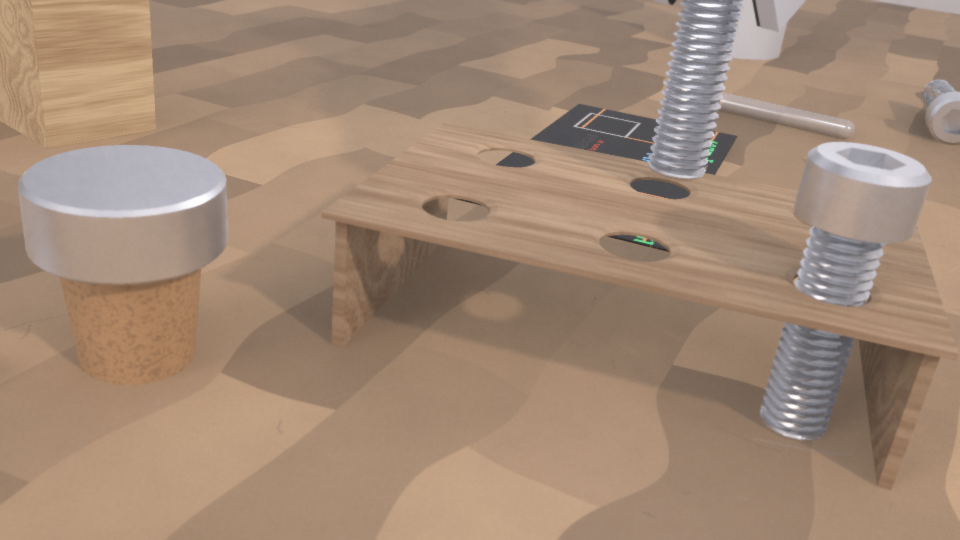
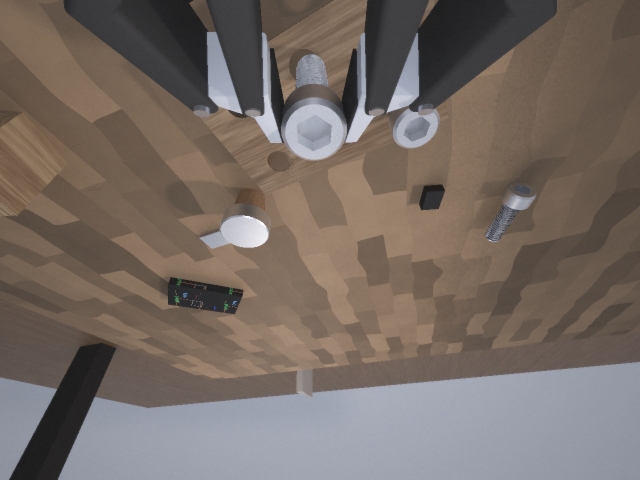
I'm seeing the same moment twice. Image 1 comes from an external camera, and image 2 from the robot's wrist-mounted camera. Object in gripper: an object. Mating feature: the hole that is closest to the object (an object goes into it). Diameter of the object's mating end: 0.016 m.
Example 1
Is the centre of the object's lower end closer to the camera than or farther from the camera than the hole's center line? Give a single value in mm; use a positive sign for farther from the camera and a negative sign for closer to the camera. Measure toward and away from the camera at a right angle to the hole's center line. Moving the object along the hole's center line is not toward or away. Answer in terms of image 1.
-1.6
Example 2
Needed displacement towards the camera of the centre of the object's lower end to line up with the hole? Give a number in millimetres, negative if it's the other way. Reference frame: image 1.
-1.6
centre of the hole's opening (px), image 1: [660, 185]
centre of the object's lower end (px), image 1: [675, 170]
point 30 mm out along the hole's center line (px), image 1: [681, 78]
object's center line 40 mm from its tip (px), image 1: [708, 22]
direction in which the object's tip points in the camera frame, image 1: [-0.12, 0.89, 0.43]
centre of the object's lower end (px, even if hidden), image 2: [311, 70]
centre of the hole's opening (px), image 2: [304, 67]
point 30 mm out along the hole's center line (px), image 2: [303, 89]
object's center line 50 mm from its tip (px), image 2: [313, 113]
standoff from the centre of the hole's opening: 5.4 mm
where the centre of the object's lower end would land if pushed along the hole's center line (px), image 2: [311, 67]
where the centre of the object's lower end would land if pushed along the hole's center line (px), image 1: [671, 189]
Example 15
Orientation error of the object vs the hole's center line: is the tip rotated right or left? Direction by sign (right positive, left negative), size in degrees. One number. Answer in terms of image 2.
-0.7
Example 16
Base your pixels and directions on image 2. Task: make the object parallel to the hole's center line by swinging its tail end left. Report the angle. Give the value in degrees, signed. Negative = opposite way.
0.7
